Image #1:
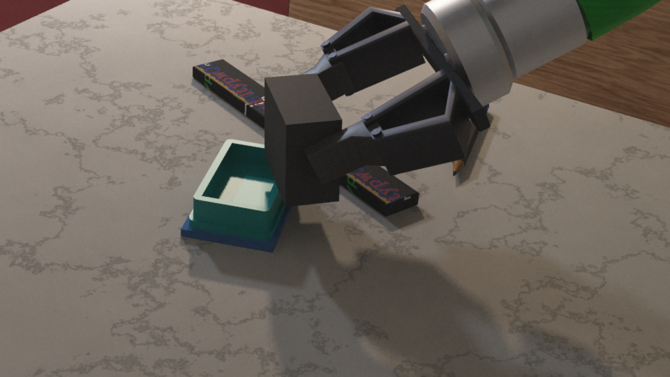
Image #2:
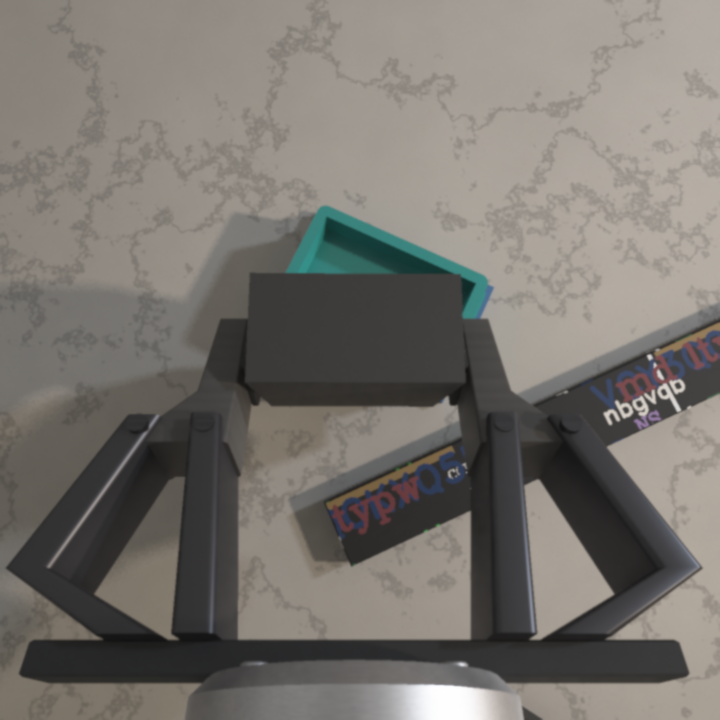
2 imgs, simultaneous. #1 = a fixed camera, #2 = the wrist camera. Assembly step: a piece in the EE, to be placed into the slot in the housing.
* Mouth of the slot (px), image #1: (246, 173)
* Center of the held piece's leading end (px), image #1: (300, 177)
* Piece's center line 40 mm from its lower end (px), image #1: (301, 108)
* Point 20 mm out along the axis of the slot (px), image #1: (248, 139)
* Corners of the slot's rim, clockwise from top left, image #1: (232, 142), (288, 152), (263, 206), (201, 196)
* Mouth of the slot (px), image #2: (381, 289)
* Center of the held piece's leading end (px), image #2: (352, 365)
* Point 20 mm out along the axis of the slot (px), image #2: (384, 269)
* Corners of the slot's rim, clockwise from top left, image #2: (326, 216), (476, 283), (438, 366), (286, 295)
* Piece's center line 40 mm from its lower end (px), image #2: (355, 333)
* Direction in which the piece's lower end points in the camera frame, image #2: [-0.02, 0.20, 0.98]
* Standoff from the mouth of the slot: 1.3 mm
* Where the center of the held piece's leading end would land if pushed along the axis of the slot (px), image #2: (352, 365)
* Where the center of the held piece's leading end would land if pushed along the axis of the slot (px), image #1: (300, 179)
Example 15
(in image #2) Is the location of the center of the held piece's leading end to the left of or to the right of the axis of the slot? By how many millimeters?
Left, 9.7 mm
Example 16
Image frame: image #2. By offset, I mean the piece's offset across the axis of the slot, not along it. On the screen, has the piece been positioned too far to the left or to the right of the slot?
It has been positioned too far to the left.
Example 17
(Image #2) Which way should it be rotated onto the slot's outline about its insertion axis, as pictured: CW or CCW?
CW
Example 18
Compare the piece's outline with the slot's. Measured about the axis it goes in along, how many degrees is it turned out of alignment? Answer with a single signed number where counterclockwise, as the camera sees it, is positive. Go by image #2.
+25 degrees
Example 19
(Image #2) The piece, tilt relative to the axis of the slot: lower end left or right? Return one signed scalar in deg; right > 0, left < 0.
-1
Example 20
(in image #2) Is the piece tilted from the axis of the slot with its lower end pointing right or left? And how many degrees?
Left, 1°
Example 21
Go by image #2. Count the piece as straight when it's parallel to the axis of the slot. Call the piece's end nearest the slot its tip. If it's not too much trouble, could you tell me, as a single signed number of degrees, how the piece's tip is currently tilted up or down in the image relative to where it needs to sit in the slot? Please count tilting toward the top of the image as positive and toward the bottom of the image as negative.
-3°
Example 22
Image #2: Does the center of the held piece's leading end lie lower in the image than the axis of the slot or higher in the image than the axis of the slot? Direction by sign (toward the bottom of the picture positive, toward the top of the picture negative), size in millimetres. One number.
+26.2
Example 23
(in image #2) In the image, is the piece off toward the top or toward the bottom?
Bottom
